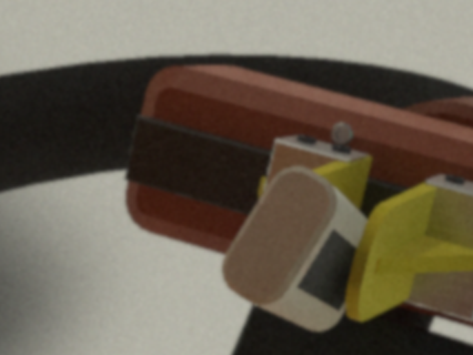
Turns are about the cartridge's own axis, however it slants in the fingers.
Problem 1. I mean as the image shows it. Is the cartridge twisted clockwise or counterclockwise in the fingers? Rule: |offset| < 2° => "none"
Clockwise
